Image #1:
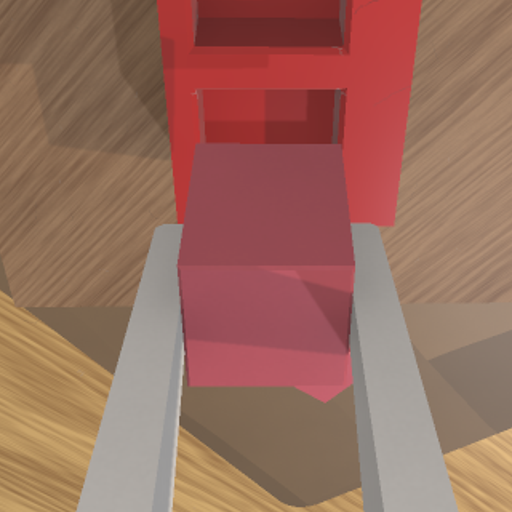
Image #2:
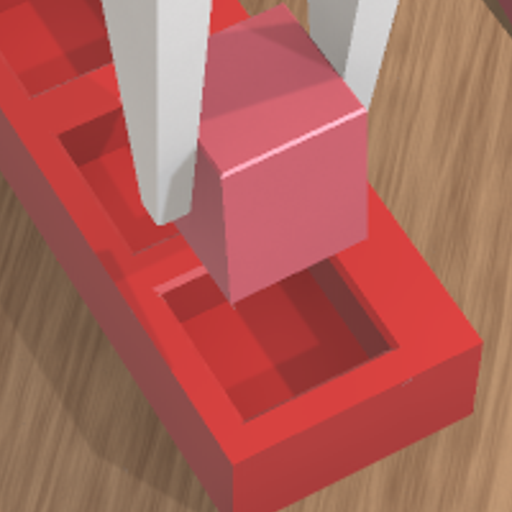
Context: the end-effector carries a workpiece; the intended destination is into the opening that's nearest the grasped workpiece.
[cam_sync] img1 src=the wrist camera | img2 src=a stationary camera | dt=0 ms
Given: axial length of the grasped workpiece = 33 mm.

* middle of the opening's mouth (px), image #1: [269, 150]
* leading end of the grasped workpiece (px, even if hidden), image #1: [268, 200]
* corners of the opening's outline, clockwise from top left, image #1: [196, 92], [341, 92], [334, 202], [203, 203]
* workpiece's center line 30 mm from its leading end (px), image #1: [266, 317]
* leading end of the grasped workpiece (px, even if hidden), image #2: [260, 218]
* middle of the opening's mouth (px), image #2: [275, 317]
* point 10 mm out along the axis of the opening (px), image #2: [276, 285]
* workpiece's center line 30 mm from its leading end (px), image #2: [253, 99]
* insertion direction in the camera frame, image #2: [-0.04, 0.49, 0.87]
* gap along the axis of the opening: 22.6 mm
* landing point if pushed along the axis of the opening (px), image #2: [259, 295]
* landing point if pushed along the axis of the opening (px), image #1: [268, 129]
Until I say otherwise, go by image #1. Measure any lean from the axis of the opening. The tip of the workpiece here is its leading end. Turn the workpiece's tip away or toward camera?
toward
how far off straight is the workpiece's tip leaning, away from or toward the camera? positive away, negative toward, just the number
+3°
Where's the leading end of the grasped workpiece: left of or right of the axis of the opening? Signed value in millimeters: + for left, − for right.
0.1
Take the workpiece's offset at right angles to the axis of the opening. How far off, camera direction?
5.3 mm too close to the camera.
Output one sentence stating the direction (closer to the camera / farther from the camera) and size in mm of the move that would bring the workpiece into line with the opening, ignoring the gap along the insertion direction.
Move it 5.3 mm farther from the camera.
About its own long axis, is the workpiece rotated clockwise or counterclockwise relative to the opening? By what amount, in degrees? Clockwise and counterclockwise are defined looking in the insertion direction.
0 deg
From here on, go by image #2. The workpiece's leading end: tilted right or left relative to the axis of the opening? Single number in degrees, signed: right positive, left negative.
2
